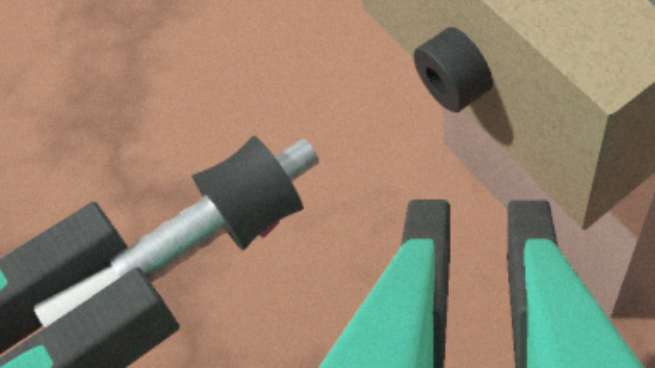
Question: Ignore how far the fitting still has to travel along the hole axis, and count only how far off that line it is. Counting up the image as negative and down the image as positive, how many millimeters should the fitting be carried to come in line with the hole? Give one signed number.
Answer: +2.4 mm
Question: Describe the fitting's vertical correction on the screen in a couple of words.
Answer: Move it down
